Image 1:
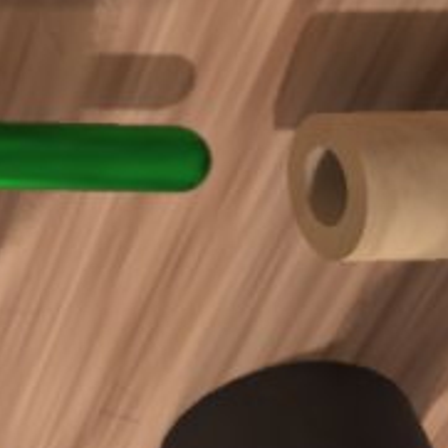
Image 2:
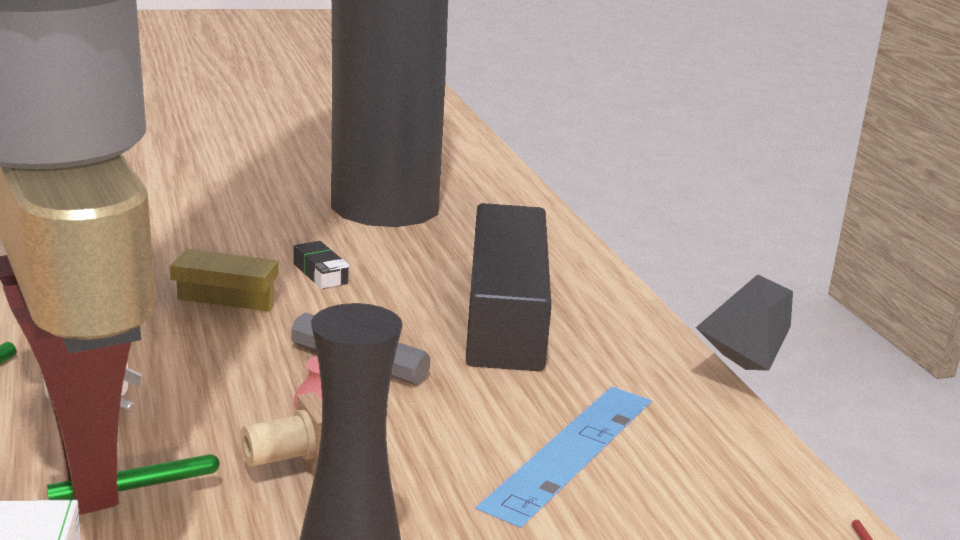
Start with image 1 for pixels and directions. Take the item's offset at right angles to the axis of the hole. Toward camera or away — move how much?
4 mm toward the camera.
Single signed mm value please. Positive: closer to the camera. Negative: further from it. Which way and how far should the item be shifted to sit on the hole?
4
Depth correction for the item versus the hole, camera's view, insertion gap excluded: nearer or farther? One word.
nearer
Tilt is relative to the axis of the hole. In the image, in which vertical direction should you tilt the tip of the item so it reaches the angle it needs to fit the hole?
Up
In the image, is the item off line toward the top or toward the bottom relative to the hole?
Toward the top
